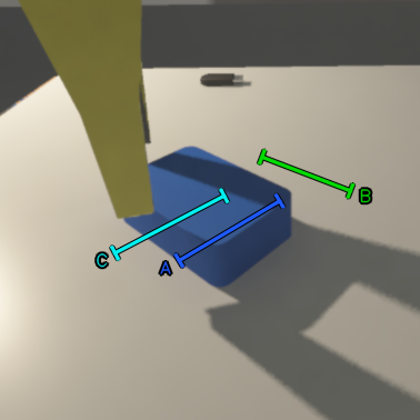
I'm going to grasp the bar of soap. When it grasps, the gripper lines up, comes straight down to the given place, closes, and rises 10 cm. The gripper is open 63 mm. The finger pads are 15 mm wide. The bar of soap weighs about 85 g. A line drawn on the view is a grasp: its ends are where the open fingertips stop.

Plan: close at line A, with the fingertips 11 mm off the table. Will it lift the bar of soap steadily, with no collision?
Yes.
